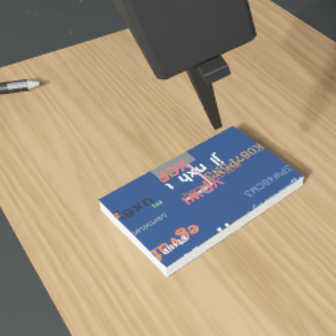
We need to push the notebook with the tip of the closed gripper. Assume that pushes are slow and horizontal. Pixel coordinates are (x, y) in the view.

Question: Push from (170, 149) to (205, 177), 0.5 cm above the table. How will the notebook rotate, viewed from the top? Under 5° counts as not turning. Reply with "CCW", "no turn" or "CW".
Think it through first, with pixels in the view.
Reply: In the view, it goes mostly right.
The center of mass is at (204, 192).
The push's line passes above the center of mass.
Pushing right, above the center of mass, turns it clockwise.
Answer: CW
